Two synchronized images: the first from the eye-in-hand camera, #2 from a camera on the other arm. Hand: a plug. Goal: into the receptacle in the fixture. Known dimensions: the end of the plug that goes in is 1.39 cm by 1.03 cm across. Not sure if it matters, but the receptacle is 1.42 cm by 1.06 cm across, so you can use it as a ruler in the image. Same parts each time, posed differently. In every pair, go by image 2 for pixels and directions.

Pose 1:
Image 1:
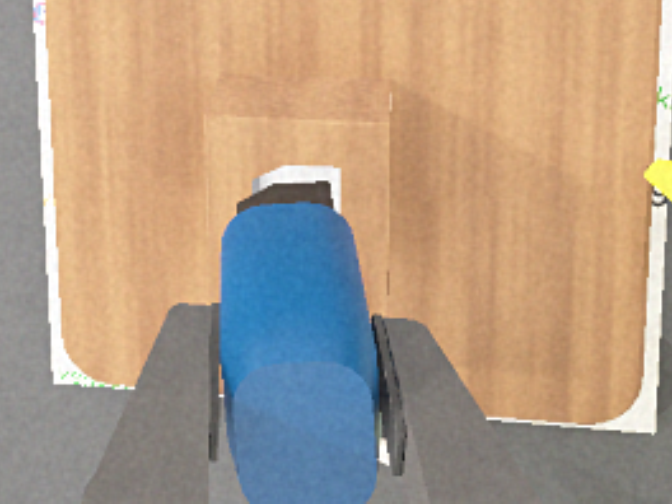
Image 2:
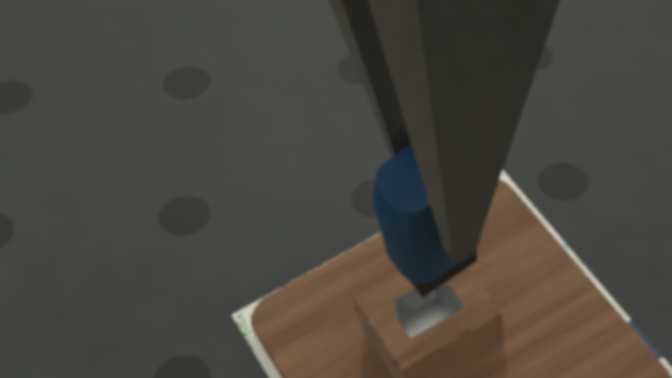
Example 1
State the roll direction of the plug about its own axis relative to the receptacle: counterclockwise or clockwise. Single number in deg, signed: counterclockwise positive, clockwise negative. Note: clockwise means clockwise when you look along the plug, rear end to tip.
3

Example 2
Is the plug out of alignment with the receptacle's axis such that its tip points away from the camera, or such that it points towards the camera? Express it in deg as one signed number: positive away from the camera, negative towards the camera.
8

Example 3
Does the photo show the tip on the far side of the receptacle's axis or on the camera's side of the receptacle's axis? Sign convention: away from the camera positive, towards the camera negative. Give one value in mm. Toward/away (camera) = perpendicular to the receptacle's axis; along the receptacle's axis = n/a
1.6
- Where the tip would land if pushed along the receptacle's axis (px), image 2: [441, 296]
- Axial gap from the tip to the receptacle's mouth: 13.2 mm

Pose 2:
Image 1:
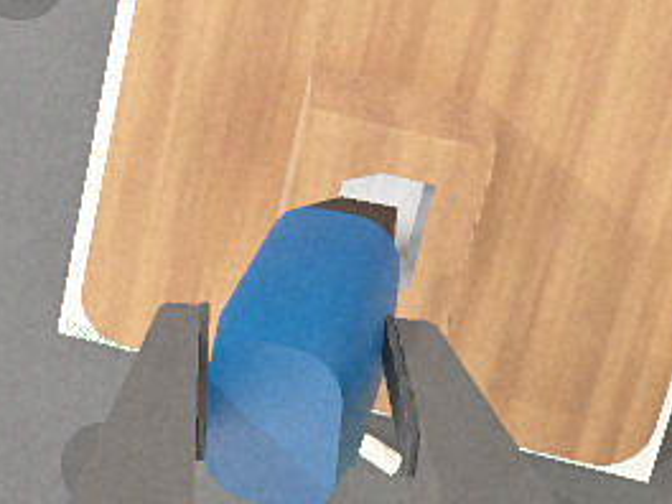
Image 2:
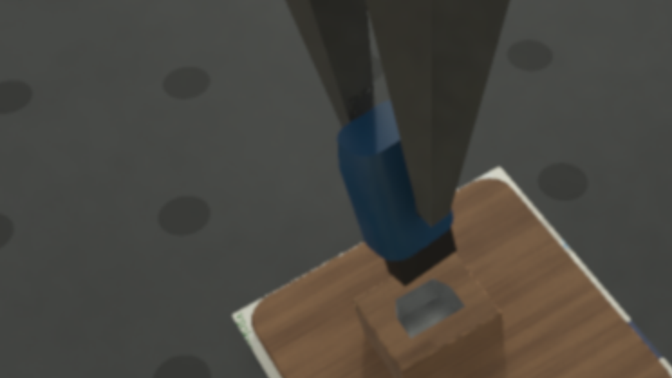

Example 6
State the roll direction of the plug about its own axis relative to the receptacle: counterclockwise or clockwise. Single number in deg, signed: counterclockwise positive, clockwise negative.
8

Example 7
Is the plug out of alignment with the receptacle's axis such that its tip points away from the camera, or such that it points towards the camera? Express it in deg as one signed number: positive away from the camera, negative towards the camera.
-11

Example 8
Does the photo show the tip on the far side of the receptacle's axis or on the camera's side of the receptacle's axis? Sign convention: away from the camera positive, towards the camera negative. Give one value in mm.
4.7
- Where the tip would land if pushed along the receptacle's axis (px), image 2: [423, 288]
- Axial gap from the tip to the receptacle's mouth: 11.6 mm

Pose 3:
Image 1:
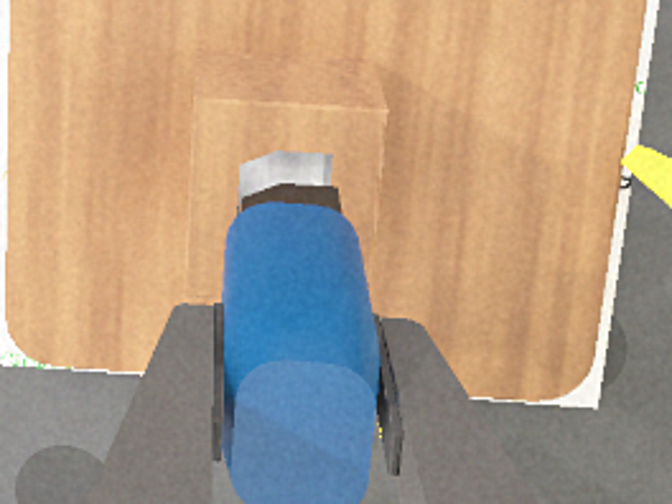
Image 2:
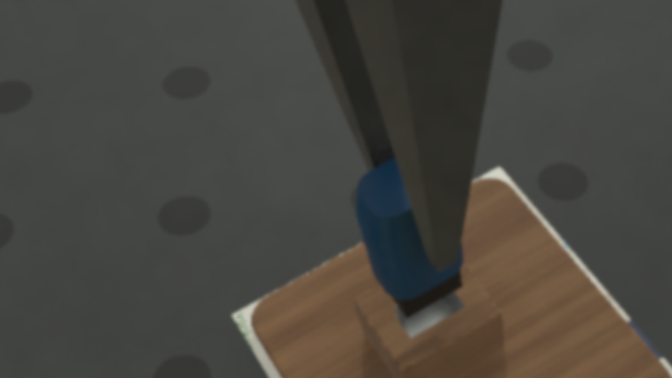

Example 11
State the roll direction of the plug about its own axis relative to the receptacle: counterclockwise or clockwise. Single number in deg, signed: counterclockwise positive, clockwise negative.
0

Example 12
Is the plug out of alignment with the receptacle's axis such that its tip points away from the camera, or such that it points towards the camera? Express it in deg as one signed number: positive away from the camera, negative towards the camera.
0

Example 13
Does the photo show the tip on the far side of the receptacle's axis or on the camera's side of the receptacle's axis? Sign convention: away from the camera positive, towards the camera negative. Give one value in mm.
0.0
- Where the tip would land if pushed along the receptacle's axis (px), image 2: [426, 305]
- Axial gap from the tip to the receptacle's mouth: 7.6 mm

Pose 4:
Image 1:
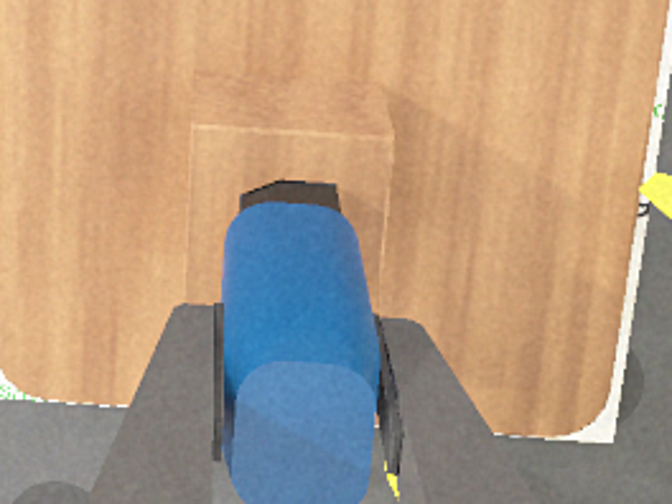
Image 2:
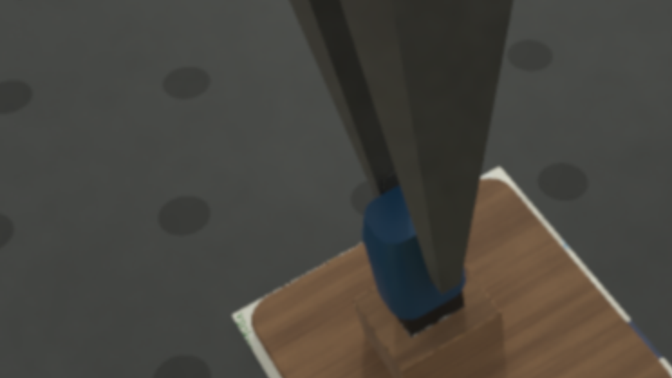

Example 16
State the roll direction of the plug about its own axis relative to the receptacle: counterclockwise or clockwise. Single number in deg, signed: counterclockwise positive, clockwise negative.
0

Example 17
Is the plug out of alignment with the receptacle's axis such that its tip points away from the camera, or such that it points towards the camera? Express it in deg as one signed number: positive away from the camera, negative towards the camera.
0

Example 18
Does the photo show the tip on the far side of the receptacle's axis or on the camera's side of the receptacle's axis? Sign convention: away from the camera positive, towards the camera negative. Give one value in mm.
0.0
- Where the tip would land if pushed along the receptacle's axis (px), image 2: [426, 305]
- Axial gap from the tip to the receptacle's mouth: 0.1 mm

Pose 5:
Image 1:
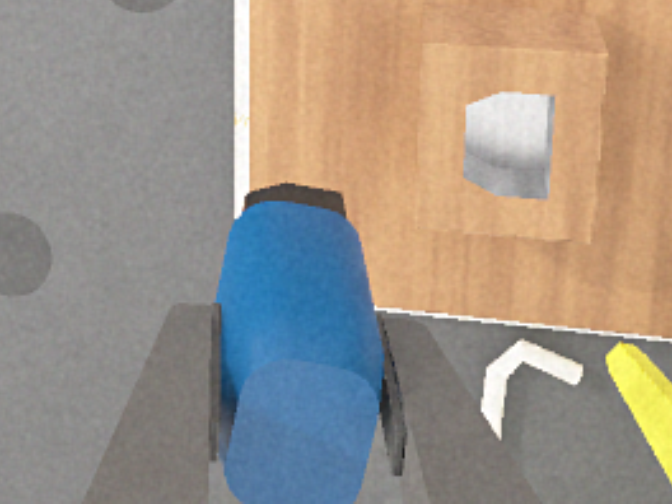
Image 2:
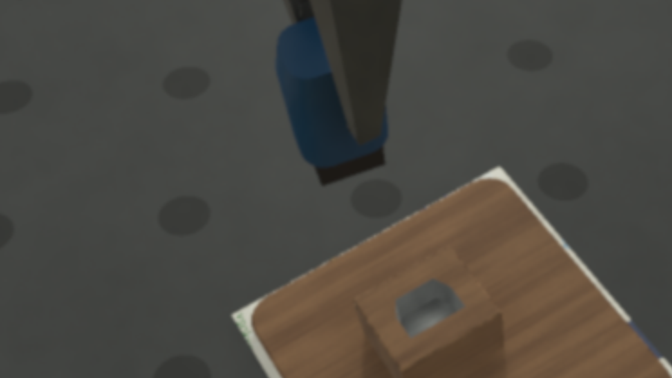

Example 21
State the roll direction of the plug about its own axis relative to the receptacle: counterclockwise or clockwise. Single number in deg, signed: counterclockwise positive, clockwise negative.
-11

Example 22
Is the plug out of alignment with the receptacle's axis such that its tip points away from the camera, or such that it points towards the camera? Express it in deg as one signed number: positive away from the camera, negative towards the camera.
9

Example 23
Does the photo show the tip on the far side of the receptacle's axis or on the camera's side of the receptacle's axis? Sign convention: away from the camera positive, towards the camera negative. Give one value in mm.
23.5
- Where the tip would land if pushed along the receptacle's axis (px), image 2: [366, 232]
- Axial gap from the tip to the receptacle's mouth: 26.0 mm

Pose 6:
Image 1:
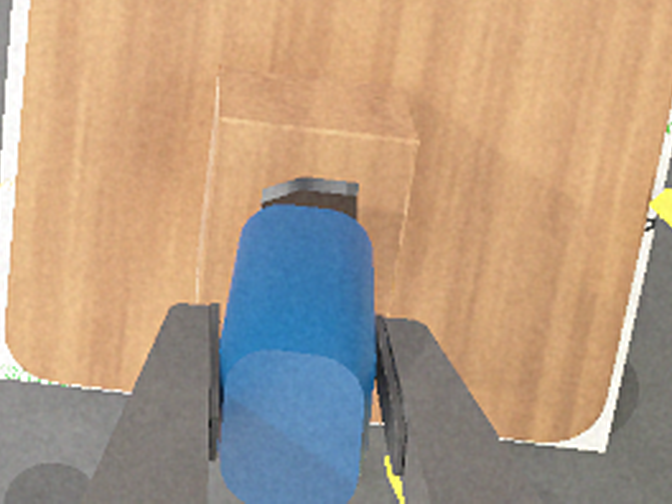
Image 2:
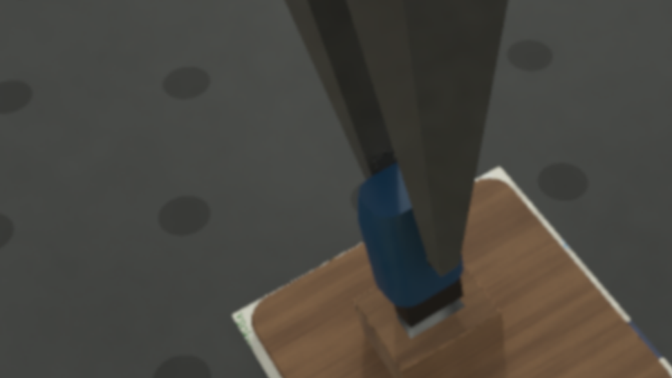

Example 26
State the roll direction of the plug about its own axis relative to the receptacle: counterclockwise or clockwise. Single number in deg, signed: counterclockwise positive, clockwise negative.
3

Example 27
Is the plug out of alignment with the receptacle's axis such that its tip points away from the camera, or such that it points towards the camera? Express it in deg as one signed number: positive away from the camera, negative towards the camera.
-6

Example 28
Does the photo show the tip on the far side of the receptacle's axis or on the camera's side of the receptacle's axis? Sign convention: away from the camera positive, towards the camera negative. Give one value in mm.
0.0
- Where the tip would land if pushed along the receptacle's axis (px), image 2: [426, 305]
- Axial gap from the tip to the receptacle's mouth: 2.9 mm
